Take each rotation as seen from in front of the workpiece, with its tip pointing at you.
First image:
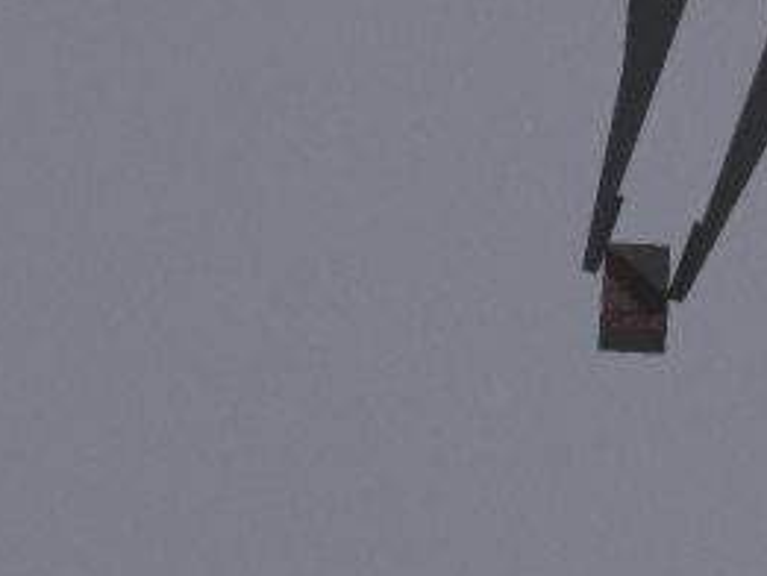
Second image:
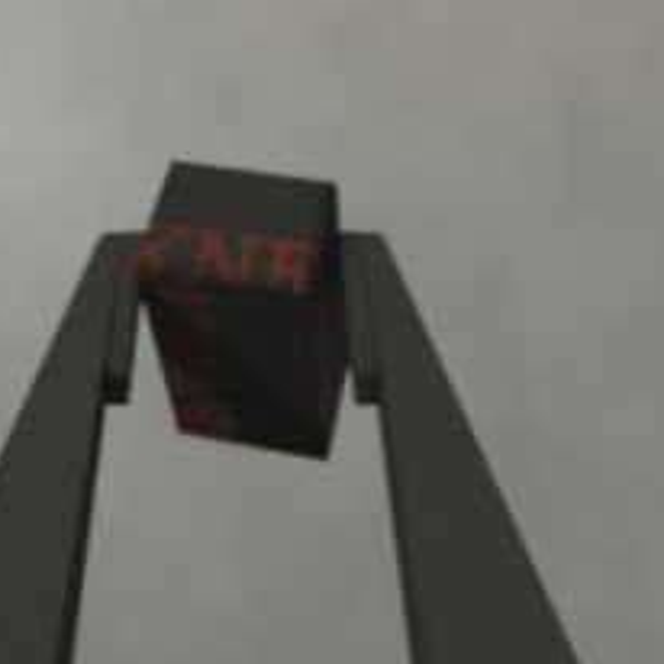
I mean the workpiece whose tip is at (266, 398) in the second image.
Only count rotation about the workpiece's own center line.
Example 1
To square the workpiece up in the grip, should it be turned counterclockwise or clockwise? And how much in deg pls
Clockwise, 14°

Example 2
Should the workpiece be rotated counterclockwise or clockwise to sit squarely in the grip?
Clockwise
